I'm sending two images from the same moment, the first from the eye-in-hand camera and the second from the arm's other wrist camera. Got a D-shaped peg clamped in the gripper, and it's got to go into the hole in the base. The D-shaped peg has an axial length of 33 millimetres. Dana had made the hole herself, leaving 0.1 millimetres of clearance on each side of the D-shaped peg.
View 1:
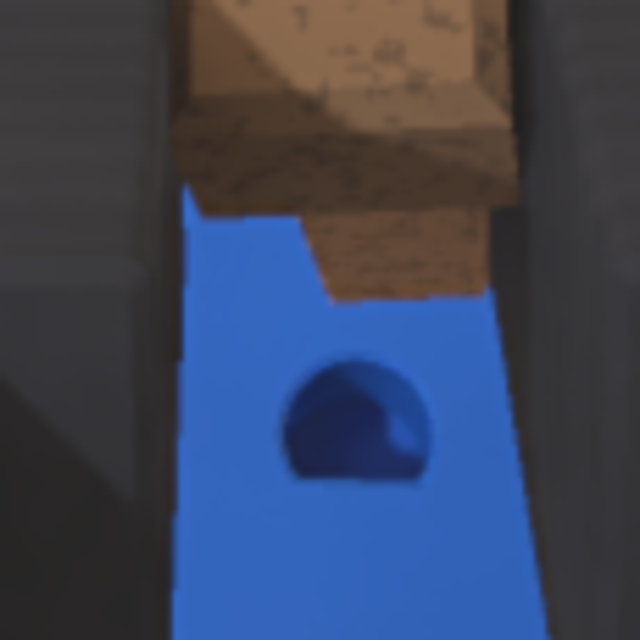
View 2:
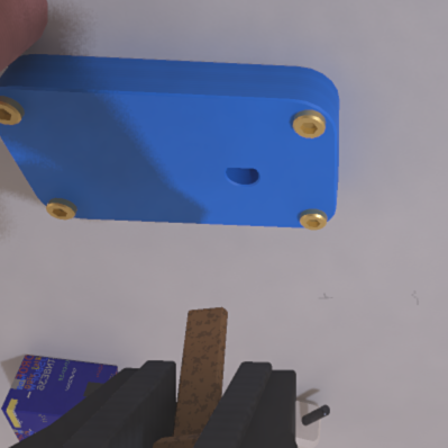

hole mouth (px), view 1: (358, 433)
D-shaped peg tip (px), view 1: (406, 247)
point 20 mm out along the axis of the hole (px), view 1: (375, 341)
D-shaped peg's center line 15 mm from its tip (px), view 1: (376, 134)
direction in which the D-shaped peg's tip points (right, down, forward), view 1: [0.10, 0.48, 0.87]
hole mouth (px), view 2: (242, 175)
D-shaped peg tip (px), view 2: (208, 313)
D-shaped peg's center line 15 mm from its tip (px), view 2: (199, 396)
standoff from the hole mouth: 33.3 mm
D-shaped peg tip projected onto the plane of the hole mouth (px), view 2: (239, 177)
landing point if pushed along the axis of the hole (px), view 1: (371, 420)
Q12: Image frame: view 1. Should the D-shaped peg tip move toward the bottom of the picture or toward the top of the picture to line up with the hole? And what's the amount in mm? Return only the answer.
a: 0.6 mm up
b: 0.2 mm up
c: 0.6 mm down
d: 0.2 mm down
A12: c
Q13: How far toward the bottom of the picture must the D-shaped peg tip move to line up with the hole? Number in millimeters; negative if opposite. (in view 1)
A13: 0.6
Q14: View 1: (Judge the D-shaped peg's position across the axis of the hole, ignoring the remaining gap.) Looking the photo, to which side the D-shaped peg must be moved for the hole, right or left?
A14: Left
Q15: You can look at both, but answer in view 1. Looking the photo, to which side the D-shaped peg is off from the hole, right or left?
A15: Right
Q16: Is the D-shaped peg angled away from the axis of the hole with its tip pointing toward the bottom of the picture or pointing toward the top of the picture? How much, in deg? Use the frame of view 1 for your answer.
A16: 0.3° down
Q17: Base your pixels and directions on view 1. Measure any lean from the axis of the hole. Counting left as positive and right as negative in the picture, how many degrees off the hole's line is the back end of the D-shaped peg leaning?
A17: 7.0°
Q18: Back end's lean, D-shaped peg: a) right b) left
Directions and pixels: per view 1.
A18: b
